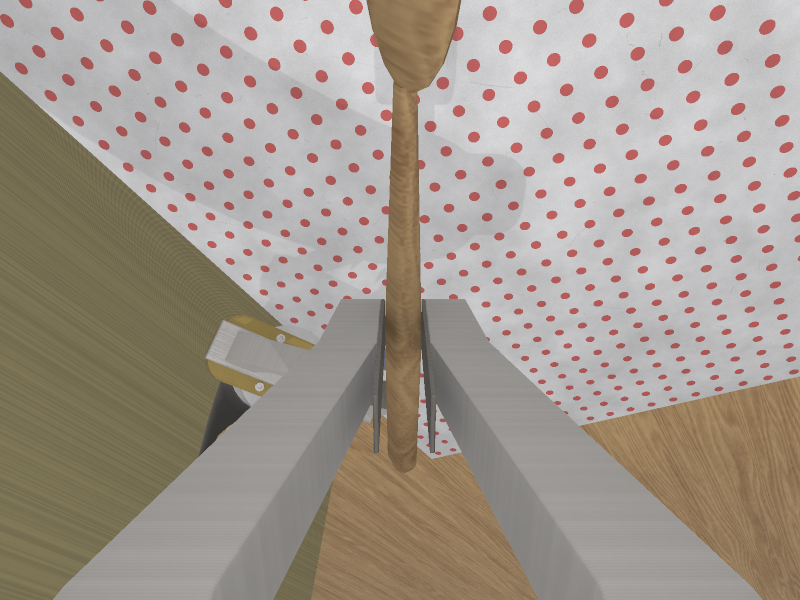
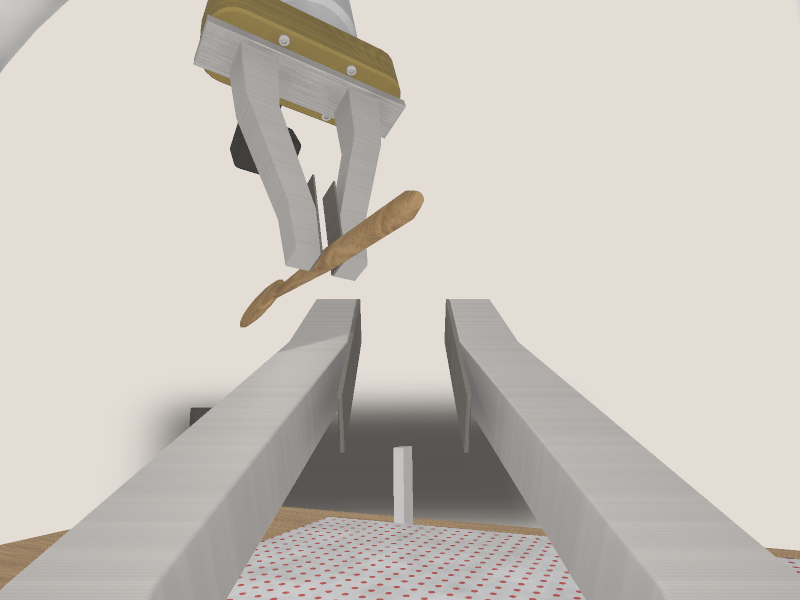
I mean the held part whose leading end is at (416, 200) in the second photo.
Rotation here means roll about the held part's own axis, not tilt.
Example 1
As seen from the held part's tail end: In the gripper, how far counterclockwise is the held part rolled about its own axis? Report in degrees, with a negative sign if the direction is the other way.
28.5
